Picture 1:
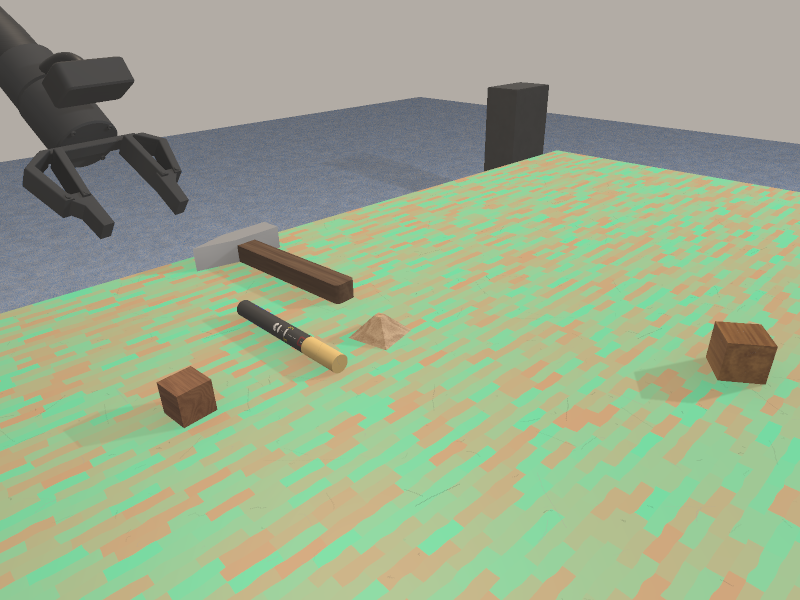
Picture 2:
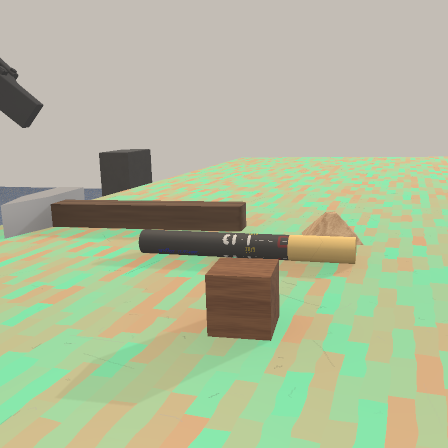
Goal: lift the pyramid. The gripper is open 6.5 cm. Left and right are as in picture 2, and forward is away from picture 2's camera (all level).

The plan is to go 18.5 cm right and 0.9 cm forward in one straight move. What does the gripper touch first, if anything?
Nothing
